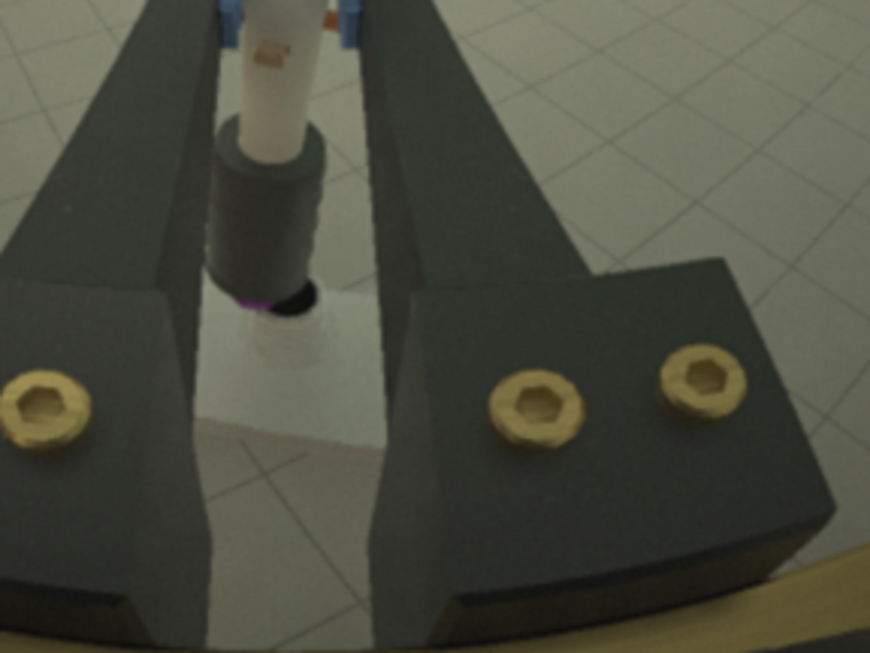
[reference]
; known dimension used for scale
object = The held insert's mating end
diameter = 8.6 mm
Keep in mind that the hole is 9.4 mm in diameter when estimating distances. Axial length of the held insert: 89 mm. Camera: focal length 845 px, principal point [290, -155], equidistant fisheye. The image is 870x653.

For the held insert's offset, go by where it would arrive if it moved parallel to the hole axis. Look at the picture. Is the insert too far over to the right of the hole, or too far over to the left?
left
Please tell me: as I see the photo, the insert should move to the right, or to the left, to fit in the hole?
To the right
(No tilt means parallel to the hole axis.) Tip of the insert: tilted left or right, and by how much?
Left by 5°
